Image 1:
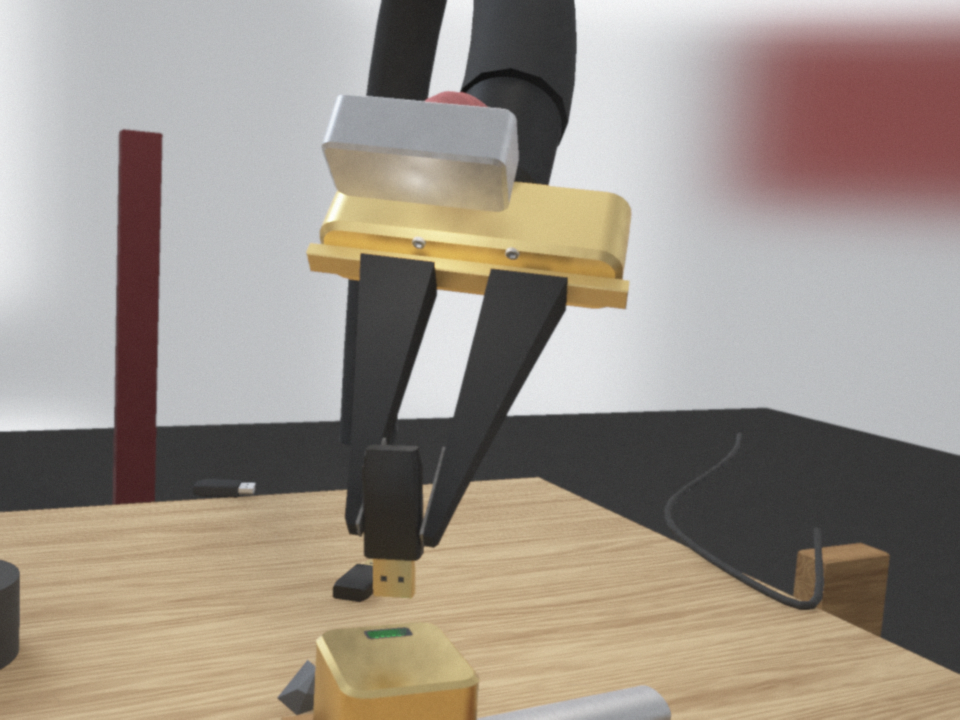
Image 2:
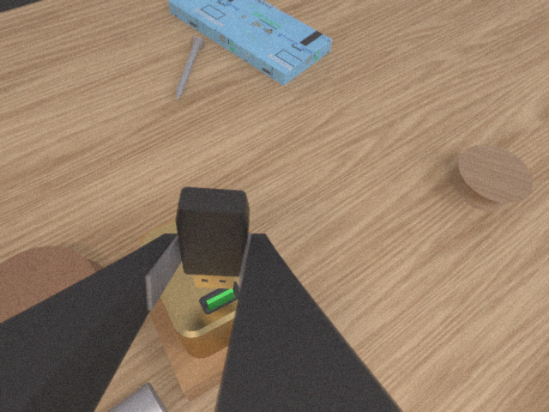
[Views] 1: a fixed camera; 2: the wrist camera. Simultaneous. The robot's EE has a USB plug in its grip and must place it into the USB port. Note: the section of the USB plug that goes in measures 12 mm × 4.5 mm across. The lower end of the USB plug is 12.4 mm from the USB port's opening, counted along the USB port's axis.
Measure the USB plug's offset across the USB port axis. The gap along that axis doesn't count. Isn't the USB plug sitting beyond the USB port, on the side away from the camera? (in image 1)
No

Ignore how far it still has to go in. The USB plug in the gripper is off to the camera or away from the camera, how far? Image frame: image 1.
To the camera, 0.9 mm.

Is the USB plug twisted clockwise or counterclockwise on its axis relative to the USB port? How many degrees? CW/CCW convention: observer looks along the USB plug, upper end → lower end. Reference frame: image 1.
30 degrees clockwise

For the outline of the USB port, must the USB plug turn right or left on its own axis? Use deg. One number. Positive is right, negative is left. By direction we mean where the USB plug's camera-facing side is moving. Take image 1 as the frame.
30

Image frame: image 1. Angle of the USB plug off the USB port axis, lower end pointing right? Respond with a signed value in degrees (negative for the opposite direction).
4
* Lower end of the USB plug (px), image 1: (394, 594)
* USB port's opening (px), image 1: (388, 633)
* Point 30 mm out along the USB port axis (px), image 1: (393, 536)
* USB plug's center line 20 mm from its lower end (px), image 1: (393, 530)
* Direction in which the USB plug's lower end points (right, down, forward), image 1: [0.00, 0.99, 0.13]
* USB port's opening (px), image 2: (221, 297)
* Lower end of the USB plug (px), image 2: (214, 281)
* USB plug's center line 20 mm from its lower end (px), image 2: (214, 251)
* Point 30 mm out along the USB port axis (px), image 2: (215, 258)
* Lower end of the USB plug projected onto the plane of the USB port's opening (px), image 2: (217, 295)
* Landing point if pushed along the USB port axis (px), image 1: (392, 634)
